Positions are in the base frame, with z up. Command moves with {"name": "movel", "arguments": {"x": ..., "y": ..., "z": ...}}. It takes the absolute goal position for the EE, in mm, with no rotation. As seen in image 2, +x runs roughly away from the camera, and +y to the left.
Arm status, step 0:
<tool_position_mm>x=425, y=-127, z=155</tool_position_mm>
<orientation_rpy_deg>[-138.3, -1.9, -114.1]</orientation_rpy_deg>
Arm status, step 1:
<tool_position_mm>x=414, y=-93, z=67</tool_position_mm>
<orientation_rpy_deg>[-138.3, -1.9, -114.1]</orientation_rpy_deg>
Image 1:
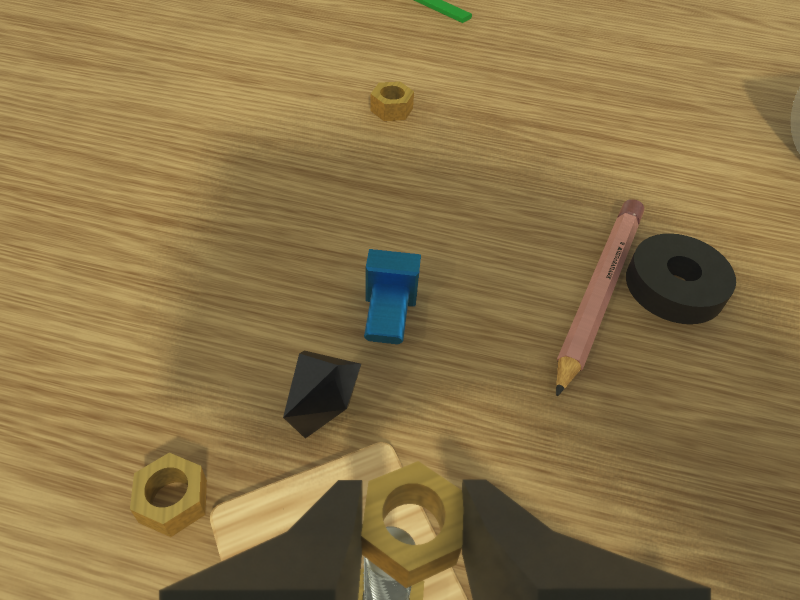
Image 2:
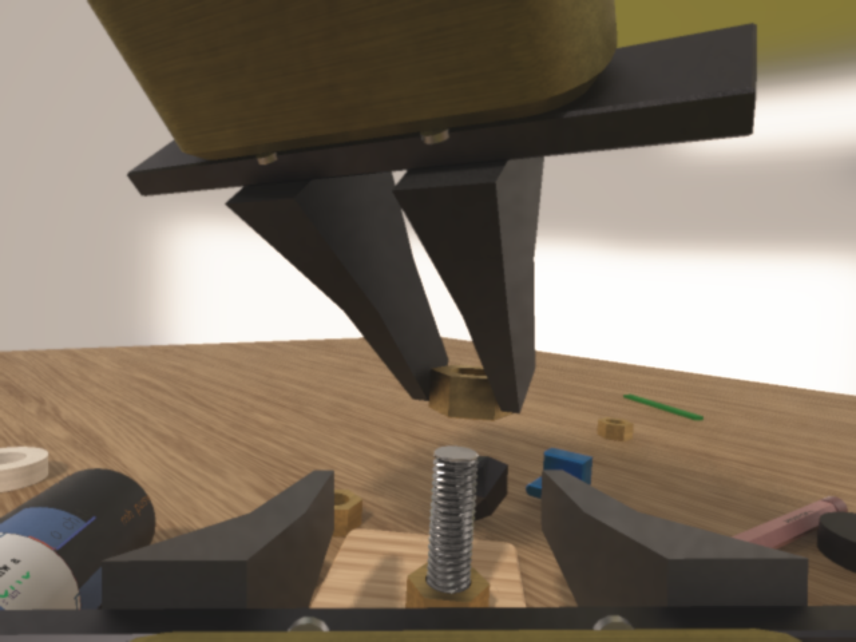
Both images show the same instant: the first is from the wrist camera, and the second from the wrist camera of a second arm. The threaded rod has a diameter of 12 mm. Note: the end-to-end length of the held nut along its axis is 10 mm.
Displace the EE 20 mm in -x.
{"name": "movel", "arguments": {"x": 394, "y": -93, "z": 67}}
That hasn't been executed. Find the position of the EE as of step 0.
x=425, y=-127, z=155
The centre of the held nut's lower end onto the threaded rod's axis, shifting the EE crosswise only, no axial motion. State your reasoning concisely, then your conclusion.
Now at x=414, y=-93, z=67
Move by x=2, y=3, z=0
x: 414 + 2 = 416
y: -93 + 3 = -90
z: 67 + 0 = 67
Answer: {"name": "movel", "arguments": {"x": 416, "y": -90, "z": 67}}
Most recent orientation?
[-138.3, -1.9, -114.1]
